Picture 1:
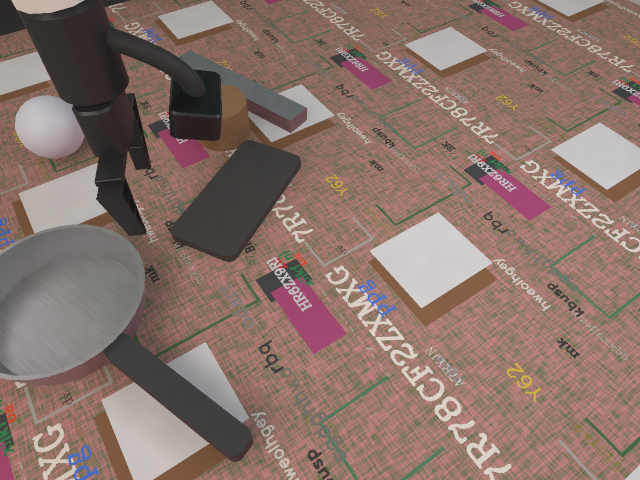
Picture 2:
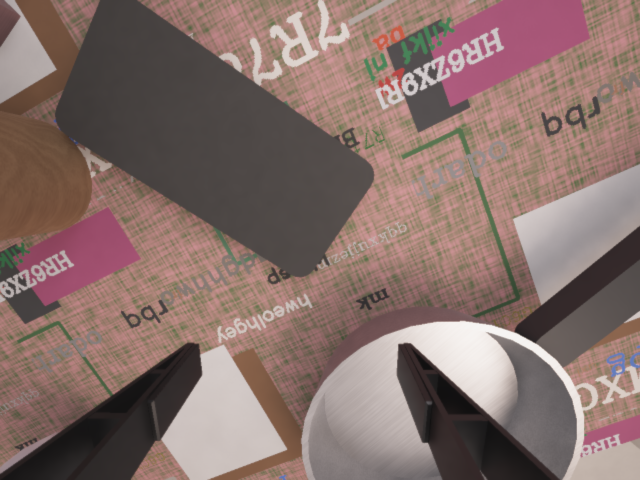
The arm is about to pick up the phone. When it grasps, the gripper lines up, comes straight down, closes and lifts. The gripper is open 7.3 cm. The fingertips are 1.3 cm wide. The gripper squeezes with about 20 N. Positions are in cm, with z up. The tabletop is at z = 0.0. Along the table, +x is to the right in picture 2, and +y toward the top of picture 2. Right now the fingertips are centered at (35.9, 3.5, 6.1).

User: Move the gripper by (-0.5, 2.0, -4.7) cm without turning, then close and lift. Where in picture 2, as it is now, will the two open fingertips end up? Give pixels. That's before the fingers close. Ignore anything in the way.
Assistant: (229, 268) and (365, 267)

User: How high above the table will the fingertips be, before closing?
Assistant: 1.4 cm

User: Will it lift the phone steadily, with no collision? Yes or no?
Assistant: No
